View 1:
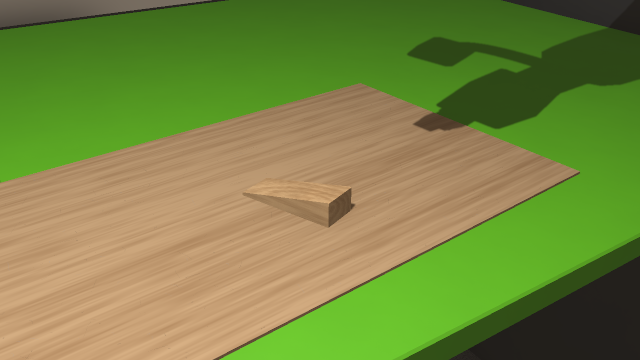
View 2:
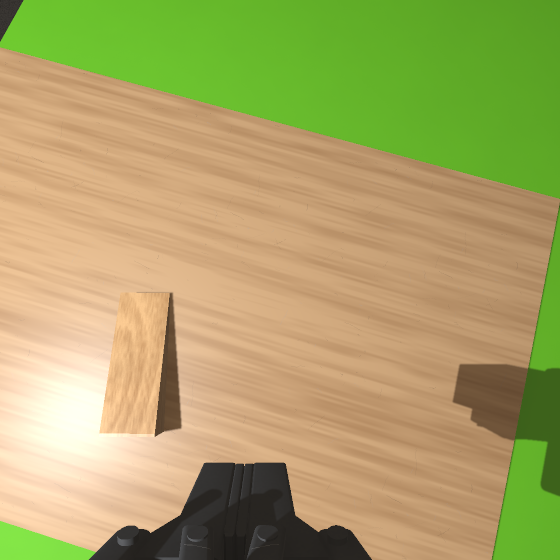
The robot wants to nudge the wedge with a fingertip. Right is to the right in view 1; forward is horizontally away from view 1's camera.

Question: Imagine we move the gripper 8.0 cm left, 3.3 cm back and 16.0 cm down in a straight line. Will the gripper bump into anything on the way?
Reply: No
